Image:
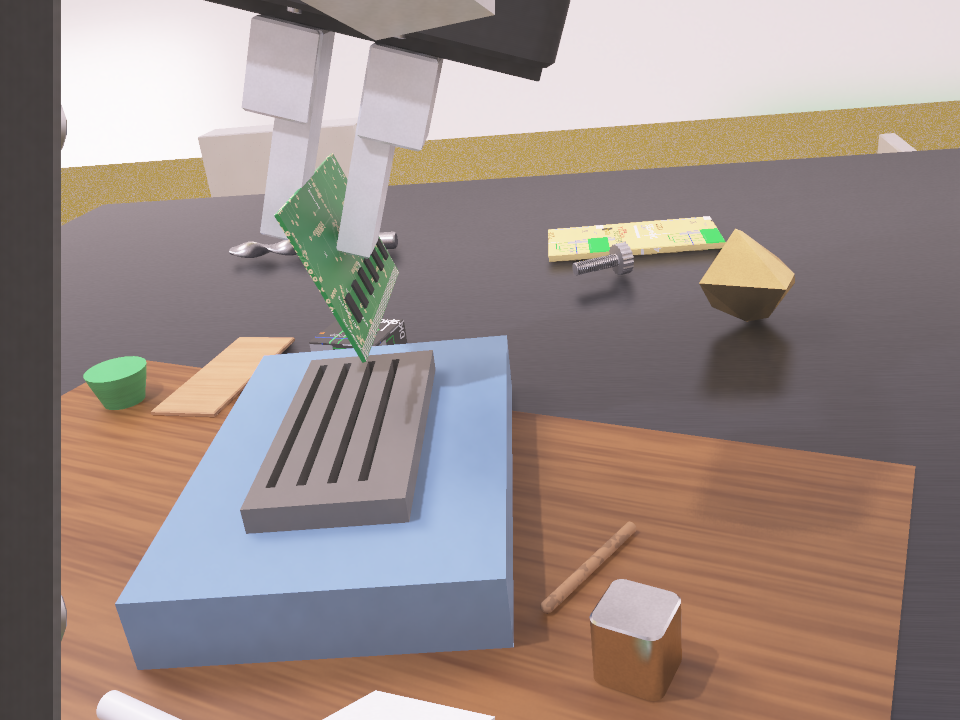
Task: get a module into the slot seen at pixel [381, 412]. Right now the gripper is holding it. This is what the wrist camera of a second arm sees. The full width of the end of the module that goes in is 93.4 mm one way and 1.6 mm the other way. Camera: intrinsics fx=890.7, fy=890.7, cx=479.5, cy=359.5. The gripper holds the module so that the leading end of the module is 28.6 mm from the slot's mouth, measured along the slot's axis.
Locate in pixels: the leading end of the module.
(383,312)
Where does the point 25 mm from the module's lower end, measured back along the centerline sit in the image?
(351,257)
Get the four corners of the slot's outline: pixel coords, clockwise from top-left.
(391,360), (399,359), (368,479), (357,480)
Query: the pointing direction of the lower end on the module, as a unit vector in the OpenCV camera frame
[0.44, 0.82, 0.36]
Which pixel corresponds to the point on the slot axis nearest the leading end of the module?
(369,342)
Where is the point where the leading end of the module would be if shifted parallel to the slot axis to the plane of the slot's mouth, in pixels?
(393,377)
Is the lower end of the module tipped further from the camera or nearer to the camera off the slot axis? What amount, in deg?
4° nearer
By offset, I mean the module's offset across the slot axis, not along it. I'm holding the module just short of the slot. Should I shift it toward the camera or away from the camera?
I should shift it toward the camera.
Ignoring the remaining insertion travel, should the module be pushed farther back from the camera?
No.
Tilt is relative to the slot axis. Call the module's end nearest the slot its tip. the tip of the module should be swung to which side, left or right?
left
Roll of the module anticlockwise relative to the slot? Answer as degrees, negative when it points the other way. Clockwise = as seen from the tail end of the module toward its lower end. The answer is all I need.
-1
